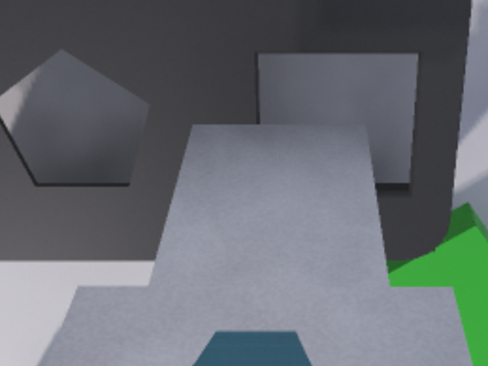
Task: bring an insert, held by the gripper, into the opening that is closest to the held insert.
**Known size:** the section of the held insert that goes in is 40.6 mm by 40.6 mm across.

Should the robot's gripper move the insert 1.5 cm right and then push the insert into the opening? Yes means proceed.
Yes. It's already straight, so go ahead.

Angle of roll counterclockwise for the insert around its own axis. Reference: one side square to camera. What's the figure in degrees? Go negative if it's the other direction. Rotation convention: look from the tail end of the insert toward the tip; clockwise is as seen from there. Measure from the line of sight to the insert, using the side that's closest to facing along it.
3
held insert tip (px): (280, 198)
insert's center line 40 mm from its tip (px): (275, 297)
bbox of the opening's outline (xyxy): [257, 54, 419, 194]
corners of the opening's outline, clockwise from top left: (257, 54), (419, 54), (409, 194), (261, 194)
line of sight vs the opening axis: 26°
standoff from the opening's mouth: 4.2 cm
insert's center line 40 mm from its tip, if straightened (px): (275, 297)
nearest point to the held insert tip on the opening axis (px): (342, 201)
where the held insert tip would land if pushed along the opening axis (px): (284, 125)
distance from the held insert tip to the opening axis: 1.5 cm
